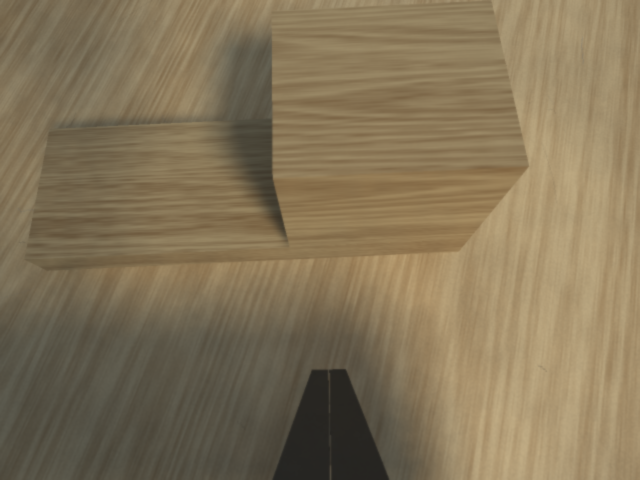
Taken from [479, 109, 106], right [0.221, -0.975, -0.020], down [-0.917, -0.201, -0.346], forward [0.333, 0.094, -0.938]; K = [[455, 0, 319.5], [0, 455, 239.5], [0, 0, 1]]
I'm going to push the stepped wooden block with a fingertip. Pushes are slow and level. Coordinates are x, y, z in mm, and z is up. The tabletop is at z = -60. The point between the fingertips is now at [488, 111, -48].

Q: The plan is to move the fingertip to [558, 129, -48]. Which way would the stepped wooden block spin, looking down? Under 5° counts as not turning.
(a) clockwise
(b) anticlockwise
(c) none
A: c
